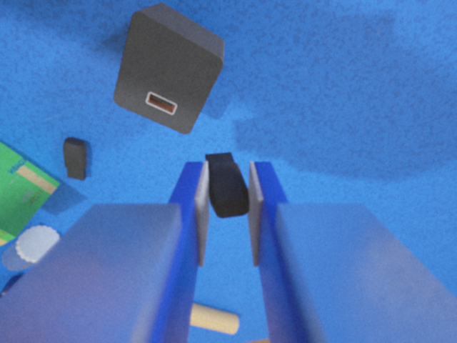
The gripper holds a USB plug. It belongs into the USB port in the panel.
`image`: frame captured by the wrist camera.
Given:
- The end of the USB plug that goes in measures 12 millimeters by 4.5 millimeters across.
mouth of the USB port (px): (161, 103)
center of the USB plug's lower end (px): (218, 157)
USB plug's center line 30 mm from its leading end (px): (229, 198)
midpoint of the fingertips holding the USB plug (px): (228, 190)
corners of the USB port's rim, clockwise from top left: (150, 93), (175, 105), (172, 113), (147, 101)
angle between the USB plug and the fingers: 13.4°
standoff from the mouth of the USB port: 19 mm
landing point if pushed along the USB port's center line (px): (219, 135)

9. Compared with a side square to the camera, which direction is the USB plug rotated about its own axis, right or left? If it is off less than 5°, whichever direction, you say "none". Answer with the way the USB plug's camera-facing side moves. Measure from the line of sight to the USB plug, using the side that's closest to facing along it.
right

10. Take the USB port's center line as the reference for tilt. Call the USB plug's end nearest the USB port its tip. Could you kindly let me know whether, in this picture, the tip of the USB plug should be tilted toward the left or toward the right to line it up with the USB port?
The tip should be tilted toward the right.

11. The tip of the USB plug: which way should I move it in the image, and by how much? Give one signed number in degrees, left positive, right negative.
-7.4°

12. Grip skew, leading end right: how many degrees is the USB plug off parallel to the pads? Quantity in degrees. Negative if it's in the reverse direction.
-10.0

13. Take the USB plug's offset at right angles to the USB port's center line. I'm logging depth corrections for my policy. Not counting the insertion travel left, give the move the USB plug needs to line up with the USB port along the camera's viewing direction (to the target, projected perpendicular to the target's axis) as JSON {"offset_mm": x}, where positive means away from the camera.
{"offset_mm": -8}

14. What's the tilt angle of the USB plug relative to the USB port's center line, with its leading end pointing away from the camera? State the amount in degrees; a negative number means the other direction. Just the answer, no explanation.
9.0

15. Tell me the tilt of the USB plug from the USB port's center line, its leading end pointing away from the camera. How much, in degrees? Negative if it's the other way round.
9.0

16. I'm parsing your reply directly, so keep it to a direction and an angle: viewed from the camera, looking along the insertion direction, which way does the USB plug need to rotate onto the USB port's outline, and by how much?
clockwise 28.1°

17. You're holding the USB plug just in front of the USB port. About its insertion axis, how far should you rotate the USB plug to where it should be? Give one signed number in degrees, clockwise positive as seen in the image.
+28.1°

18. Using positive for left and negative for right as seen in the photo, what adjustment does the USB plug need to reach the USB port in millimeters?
+31 mm

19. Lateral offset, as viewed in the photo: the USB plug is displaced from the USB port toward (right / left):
Right
